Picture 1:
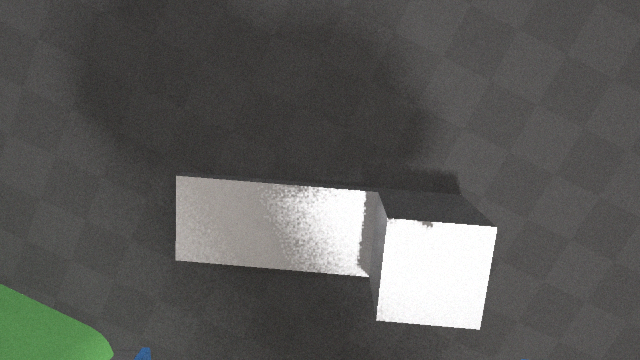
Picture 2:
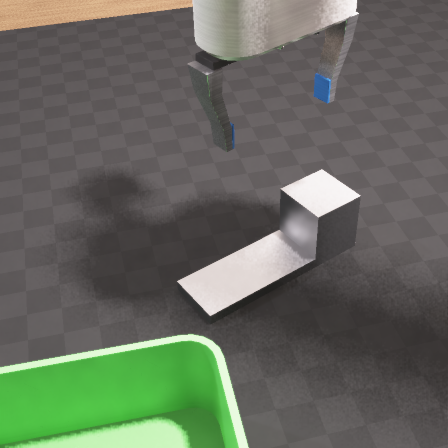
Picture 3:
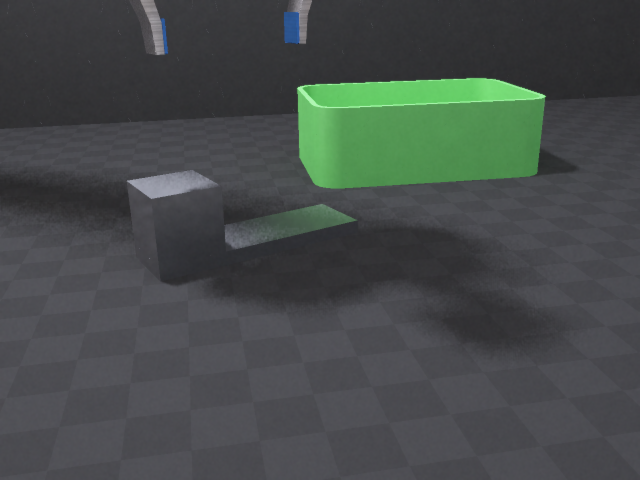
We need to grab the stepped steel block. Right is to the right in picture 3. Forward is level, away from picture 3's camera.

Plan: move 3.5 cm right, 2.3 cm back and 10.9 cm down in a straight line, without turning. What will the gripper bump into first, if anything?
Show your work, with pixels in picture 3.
Path of the gripper's tip: (230, 47) to (287, 213)
Height above the table: 14.4 cm to 3.5 cm
Nothing is in the way.
Answer: Nothing
